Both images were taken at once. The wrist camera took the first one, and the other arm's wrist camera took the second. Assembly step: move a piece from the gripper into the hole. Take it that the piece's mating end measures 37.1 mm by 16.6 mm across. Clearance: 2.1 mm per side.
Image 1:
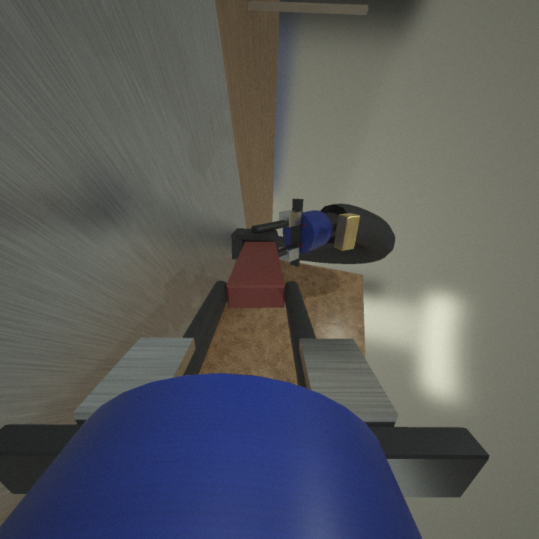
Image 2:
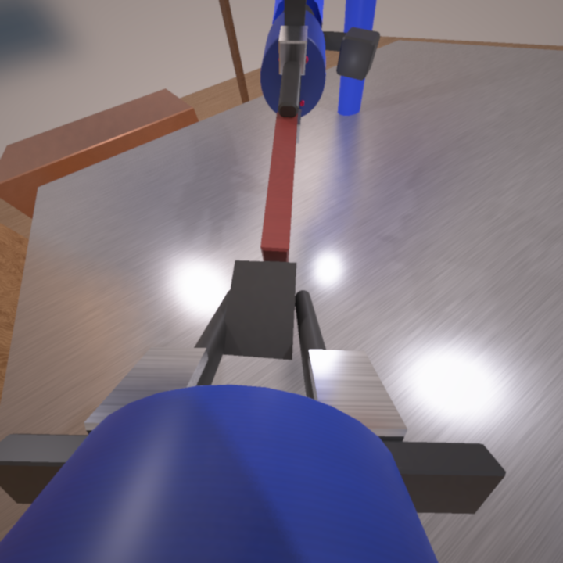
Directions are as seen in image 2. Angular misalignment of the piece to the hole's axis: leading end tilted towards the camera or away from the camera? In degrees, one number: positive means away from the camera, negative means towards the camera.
0.6

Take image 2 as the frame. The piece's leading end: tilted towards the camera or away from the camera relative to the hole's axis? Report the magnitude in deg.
away, 0.6 deg

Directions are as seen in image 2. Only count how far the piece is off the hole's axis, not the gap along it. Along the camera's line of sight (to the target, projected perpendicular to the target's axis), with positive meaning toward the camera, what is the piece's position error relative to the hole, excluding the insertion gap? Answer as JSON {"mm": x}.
{"mm": 3.8}

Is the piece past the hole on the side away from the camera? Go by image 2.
No

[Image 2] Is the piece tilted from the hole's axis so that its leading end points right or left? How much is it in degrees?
0.0 deg

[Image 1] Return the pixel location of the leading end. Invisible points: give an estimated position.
(260, 247)

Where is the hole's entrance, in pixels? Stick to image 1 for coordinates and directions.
(257, 247)

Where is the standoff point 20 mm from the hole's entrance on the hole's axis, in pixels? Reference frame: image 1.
(257, 252)

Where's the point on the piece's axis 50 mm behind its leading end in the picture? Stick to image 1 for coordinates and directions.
(259, 260)

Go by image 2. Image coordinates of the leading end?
(275, 264)

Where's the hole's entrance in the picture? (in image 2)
(271, 279)

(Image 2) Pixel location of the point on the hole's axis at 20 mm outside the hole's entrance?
(273, 252)

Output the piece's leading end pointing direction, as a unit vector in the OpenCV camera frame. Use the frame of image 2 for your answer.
[-0.07, 0.93, -0.35]

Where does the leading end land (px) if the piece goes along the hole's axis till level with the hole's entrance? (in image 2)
(274, 277)

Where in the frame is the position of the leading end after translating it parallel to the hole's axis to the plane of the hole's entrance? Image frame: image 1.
(260, 246)

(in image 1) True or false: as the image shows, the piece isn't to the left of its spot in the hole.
True

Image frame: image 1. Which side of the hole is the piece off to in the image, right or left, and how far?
Right, 3.6 mm
